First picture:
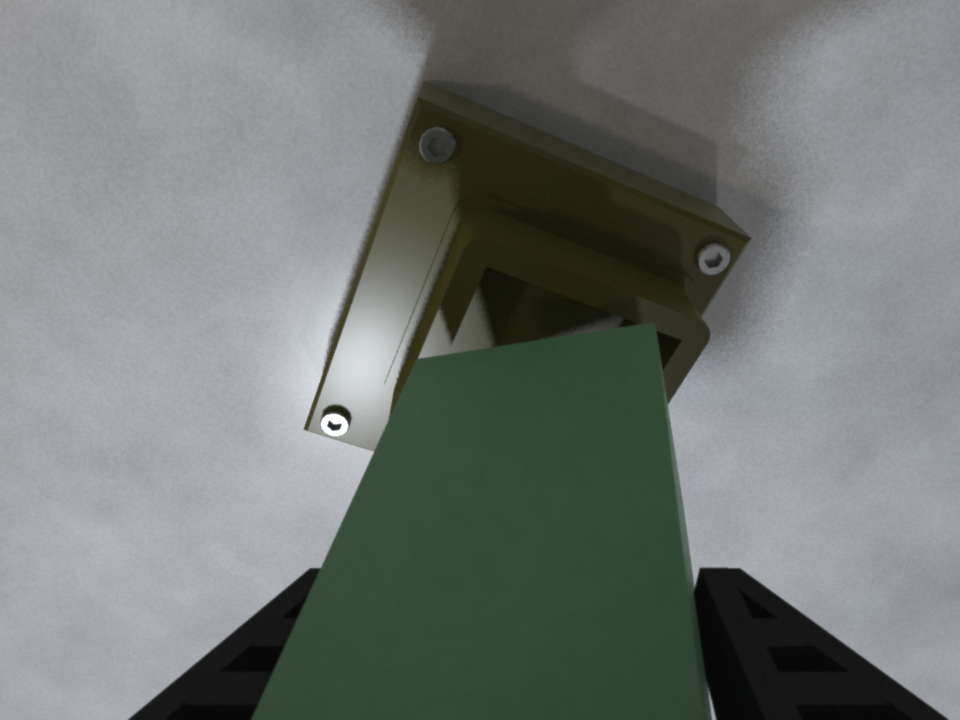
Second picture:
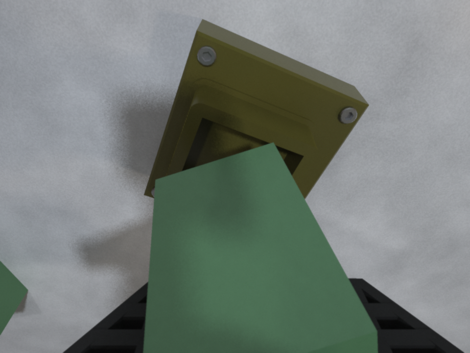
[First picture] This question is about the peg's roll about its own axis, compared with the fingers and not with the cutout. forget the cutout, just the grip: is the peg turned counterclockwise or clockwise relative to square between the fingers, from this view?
counterclockwise

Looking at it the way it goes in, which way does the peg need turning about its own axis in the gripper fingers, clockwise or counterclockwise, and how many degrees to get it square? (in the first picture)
15° clockwise

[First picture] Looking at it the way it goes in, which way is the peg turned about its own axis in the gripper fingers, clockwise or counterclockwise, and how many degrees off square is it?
15° counterclockwise

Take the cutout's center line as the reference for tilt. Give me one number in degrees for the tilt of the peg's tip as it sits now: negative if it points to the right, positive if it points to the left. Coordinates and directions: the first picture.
-10°

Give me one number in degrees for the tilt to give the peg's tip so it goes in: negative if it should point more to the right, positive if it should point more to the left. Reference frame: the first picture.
+10°

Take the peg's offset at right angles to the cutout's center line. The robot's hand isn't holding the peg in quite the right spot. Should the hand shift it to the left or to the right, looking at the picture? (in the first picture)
It should shift it to the left.

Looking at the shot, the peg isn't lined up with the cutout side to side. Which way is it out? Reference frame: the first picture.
Right
